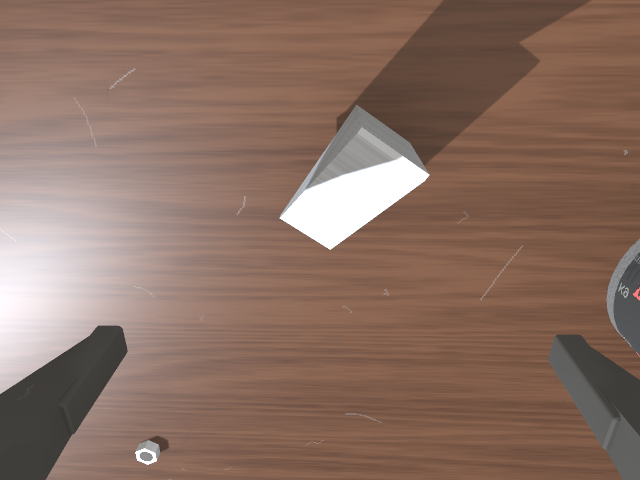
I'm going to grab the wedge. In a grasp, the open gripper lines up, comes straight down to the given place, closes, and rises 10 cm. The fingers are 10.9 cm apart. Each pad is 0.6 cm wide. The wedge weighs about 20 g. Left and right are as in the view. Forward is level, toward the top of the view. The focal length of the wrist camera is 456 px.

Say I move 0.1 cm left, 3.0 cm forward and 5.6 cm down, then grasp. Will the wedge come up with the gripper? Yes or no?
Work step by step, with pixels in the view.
Open fingertips: [175, 167] and [496, 170]
Their height above the table: 0.6 cm
Way in: clear.
The fingers overlap it by 2.9 cm from their tips.
Width at the pads: 2.9 cm
Once gripped, the pads press on it about 10° from head-on.
Weight: about 20 g
Center of mass: [355, 175], 0.2 cm horizontally from the middle of where it's gripped
The pads can hold that.
Answer: Yes

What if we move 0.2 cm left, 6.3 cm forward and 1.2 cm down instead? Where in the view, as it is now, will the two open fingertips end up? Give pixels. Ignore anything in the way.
[89, 77] and [580, 77]
